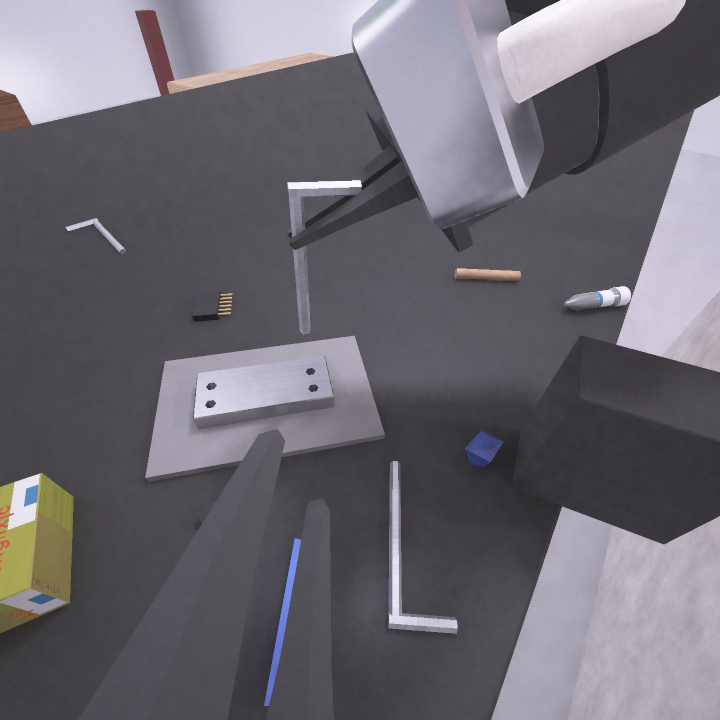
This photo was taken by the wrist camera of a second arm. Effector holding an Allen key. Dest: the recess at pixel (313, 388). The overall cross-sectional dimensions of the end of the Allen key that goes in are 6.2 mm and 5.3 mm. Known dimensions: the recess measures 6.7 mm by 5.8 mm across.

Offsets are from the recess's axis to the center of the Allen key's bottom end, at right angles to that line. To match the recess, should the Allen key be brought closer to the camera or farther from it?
Closer
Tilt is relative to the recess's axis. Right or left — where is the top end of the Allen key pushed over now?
It is pushed over to the right.
